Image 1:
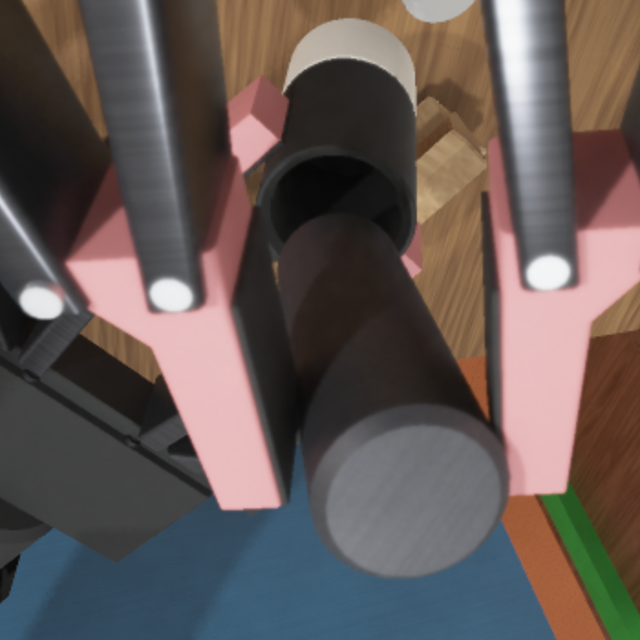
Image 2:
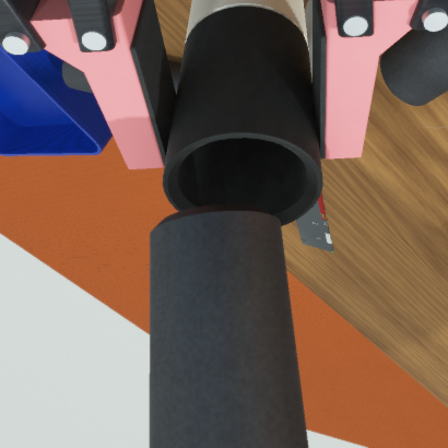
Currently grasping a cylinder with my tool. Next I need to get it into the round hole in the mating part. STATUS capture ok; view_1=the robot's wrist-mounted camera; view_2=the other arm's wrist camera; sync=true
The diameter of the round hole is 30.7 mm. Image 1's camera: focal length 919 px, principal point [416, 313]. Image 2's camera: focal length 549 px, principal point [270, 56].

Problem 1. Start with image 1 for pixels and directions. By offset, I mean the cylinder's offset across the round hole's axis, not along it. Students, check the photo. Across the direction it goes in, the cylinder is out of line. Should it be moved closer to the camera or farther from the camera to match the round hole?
Closer

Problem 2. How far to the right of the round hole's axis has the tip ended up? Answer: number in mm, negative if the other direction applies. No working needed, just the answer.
1.7

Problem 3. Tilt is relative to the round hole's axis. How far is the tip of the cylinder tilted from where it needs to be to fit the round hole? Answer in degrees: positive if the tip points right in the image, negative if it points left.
-8°

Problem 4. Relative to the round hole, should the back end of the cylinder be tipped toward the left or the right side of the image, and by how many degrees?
Toward the left side, 8 degrees

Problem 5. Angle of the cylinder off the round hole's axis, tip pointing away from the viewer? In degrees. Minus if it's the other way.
17

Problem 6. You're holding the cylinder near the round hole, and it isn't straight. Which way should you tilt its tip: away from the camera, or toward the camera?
toward
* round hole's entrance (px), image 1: [336, 218]
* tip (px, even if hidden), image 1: [338, 269]
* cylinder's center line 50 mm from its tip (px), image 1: [369, 364]
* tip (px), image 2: [215, 221]
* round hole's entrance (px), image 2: [243, 188]
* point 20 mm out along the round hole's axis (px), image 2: [240, 269]
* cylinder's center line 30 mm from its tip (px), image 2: [225, 385]
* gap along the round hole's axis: 11.0 mm
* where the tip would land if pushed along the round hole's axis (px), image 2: [218, 179]
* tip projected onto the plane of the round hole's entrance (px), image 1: [341, 241]
